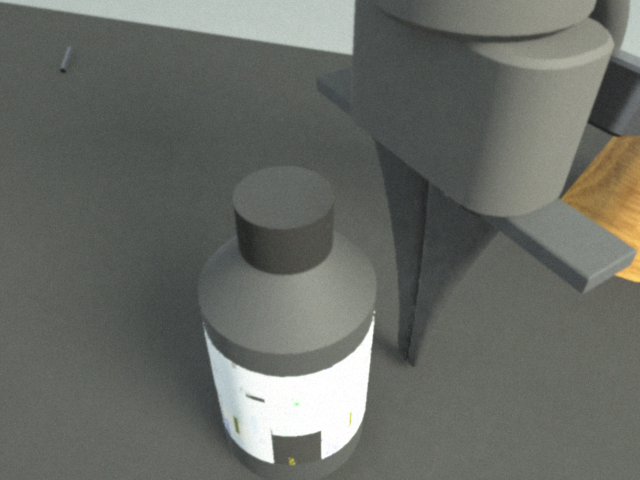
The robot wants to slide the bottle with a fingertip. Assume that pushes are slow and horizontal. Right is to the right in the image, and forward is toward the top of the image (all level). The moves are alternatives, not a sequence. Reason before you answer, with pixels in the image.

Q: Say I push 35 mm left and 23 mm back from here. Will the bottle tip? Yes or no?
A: Center of mass: [290, 344]
Path: [409, 357] to [329, 402]
The push is 4 mm up, and the edge of the base is 28 mm past the center of mass.
Tipping takes table friction over about 7.0, and most tables have less.
Answer: No

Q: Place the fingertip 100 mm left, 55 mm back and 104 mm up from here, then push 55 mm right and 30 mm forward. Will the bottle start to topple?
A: Center of mass: [290, 344]
Path: [72, 283] to [300, 206]
The push is 109 mm up, and the edge of the base is 28 mm past the center of mass.
Tipping takes table friction over about 0.3, and most tables have more.
Answer: Yes.

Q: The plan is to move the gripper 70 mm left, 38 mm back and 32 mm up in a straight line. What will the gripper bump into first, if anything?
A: Path of the gripper's tip: [409, 357] to [232, 389]
Height above the table: 4 mm to 37 mm
After 25 mm, a finger hits the bottle at [354, 245].
Answer: The bottle

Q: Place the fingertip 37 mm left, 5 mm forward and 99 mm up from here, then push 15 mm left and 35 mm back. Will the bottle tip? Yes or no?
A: Center of mass: [290, 344]
Path: [327, 161] to [277, 232]
The push is 104 mm up, and the edge of the base is 28 mm past the center of mass.
Tipping takes table friction over about 0.3, and most tables have more.
Answer: Yes

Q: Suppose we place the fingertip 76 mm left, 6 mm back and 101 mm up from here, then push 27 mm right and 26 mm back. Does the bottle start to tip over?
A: Center of mass: [290, 344]
Path: [203, 177] to [287, 232]
The push is 105 mm up, and the edge of the base is 28 mm past the center of mass.
Tipping takes table friction over about 0.3, and most tables have more.
Answer: Yes.

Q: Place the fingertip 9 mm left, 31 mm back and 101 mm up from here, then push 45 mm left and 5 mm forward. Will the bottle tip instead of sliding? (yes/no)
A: Center of mass: [290, 344]
Path: [430, 230] to [269, 219]
The push is 106 mm up, and the edge of the base is 28 mm past the center of mass.
Tipping takes table friction over about 0.3, and most tables have more.
Answer: yes
